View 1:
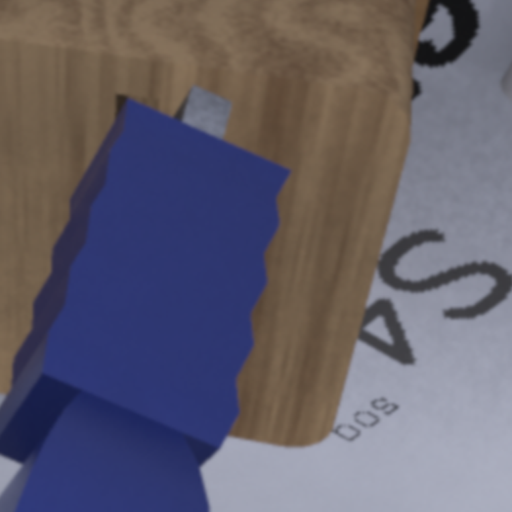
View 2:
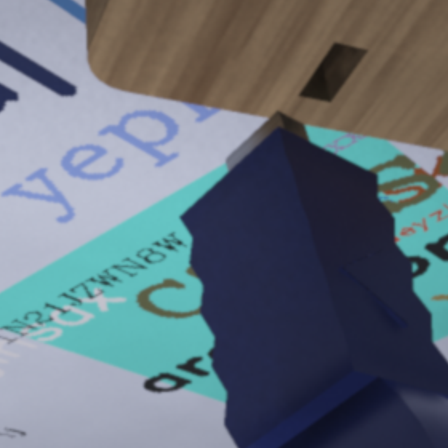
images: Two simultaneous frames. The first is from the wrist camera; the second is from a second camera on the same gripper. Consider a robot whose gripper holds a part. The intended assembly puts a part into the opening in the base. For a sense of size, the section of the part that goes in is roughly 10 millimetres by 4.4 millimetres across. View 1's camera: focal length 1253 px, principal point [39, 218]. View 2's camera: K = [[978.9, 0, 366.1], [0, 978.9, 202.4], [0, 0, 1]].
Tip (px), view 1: [193, 121]
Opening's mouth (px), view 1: [135, 133]
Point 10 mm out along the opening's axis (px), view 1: [118, 192]
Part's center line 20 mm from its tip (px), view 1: [149, 272]
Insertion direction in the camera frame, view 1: [0.23, -0.68, 0.70]
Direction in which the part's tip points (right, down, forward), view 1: [0.28, -0.75, 0.60]
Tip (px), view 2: [263, 140]
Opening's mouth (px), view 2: [332, 73]
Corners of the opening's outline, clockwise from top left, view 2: [334, 42], [368, 50], [330, 102], [297, 96]
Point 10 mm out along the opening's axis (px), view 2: [346, 137]
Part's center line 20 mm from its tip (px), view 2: [303, 270]
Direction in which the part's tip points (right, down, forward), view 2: [-0.28, -0.76, 0.59]
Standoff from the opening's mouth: 6.0 mm
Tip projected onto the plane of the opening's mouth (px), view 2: [258, 102]
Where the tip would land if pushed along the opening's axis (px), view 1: [201, 86]
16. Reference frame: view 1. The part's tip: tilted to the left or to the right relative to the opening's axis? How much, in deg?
2° right
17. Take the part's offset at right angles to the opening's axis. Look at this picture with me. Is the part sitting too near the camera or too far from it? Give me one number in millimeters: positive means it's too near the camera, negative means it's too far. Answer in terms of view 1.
+8.6 mm
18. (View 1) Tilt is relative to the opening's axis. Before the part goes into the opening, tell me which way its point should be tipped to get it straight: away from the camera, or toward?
Away
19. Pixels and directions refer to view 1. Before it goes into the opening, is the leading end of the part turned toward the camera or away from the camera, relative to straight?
toward
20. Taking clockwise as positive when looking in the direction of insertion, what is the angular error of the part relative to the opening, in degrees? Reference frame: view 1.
20°
